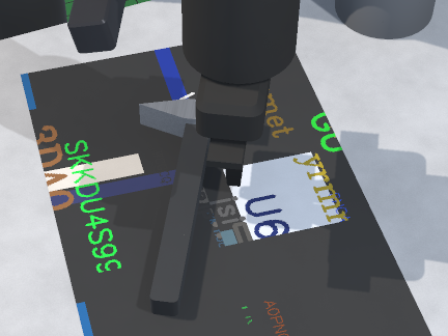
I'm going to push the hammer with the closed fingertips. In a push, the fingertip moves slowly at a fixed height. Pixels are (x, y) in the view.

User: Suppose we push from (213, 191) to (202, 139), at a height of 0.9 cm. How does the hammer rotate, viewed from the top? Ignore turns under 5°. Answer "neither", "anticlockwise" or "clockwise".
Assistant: clockwise
